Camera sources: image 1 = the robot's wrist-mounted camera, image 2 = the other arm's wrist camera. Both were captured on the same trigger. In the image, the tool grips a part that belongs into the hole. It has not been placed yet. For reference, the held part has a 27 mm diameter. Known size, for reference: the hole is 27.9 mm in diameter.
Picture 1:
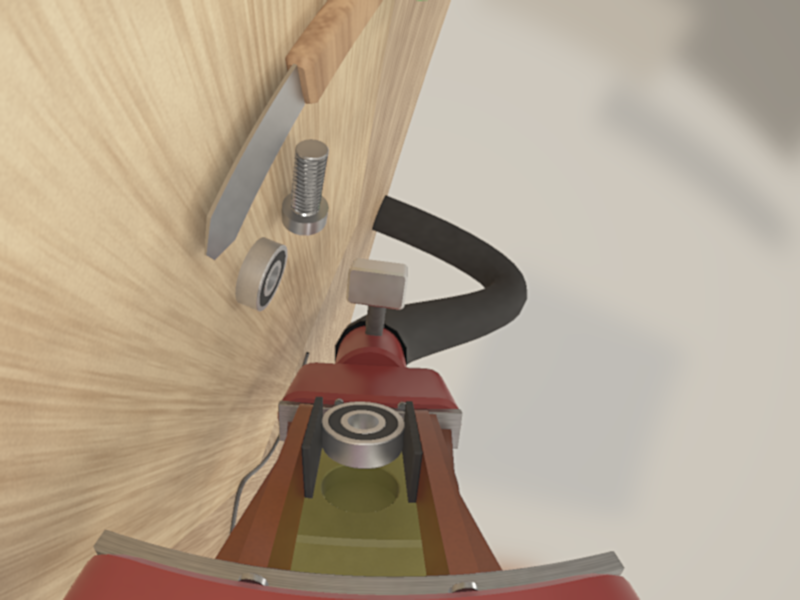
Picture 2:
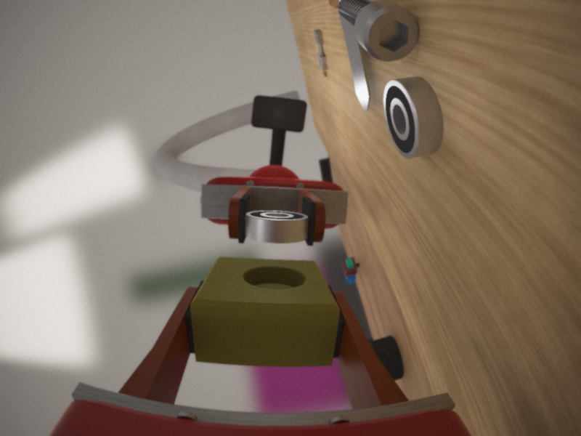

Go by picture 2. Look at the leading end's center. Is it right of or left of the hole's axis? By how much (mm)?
0 mm
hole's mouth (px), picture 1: (360, 485)
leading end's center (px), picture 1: (362, 443)
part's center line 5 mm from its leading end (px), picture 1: (362, 431)
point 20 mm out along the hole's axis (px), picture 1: (361, 440)
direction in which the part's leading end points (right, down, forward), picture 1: [-0.07, 0.97, 0.22]
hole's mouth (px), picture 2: (274, 276)
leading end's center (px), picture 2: (276, 235)
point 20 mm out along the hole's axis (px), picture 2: (276, 232)
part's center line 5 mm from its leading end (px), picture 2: (276, 224)
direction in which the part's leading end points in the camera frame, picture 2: [-0.06, 0.99, 0.15]
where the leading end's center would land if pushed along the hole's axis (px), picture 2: (274, 276)
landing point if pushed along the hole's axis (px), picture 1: (360, 485)
